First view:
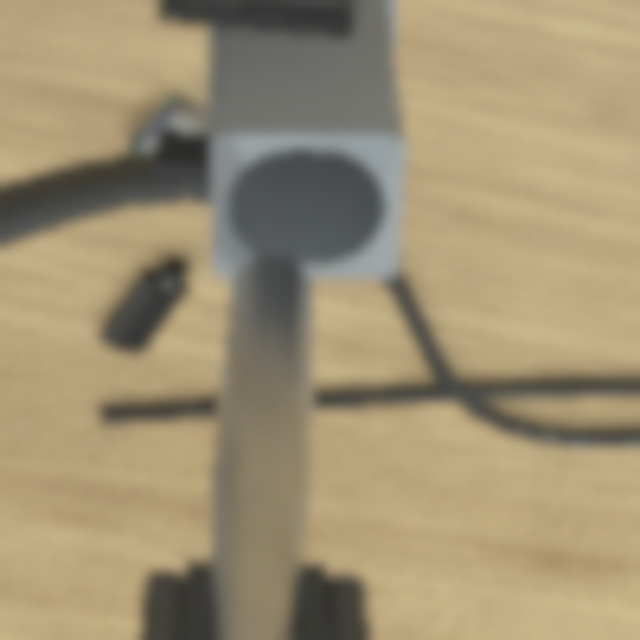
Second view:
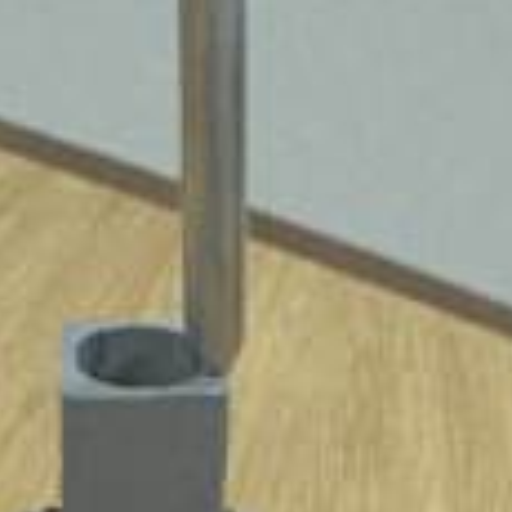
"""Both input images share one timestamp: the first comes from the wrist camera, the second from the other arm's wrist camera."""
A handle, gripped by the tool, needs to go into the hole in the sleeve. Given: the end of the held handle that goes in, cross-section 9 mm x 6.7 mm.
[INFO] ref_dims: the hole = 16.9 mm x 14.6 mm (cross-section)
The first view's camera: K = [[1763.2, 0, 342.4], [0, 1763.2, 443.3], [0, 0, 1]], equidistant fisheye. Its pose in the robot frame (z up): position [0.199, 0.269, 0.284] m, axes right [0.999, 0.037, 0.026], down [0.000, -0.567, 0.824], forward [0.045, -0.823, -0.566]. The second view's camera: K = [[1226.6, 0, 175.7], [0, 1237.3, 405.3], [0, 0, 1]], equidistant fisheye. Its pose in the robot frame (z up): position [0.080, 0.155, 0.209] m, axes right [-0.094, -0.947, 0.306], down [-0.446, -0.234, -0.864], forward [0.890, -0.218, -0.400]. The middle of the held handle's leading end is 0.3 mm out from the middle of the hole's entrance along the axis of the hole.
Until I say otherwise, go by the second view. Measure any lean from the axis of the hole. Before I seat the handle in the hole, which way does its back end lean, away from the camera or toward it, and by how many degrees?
Toward the camera, by 2 degrees.
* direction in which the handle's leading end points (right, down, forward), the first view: [0.00, -0.59, 0.80]

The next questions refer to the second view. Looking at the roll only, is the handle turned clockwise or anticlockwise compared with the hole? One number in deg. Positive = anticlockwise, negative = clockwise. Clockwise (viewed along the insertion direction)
-2

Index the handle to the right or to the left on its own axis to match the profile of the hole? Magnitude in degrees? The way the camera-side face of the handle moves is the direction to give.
right, 2 degrees
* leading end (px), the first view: (273, 270)
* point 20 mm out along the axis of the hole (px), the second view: (144, 180)
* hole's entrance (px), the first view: (306, 208)
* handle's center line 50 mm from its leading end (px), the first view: (255, 571)
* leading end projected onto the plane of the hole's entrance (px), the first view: (273, 269)
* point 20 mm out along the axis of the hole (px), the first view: (310, 316)
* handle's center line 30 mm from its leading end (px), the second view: (213, 94)

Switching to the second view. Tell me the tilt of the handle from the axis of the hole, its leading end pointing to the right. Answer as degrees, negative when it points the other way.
3
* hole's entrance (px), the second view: (140, 355)
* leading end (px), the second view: (214, 365)

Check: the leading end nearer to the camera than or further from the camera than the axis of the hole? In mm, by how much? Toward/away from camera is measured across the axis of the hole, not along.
nearer, 2.5 mm

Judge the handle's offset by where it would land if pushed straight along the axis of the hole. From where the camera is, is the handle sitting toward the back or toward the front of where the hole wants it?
front
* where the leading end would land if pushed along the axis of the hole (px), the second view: (214, 367)
